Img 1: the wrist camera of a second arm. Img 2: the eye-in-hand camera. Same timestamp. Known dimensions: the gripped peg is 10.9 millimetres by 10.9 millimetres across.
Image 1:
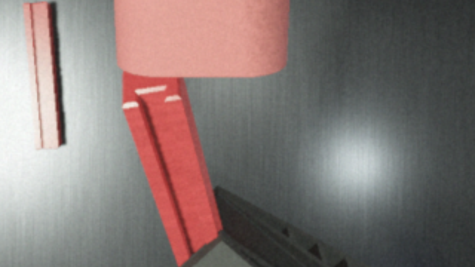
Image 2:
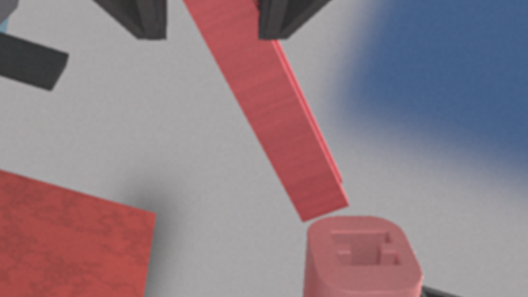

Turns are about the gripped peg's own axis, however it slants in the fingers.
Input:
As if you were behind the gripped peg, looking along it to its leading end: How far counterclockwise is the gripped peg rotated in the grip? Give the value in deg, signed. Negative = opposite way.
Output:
2

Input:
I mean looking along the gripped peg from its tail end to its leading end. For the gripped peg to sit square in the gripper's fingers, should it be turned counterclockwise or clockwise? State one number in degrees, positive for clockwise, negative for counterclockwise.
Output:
2

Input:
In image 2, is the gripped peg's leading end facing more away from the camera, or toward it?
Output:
away
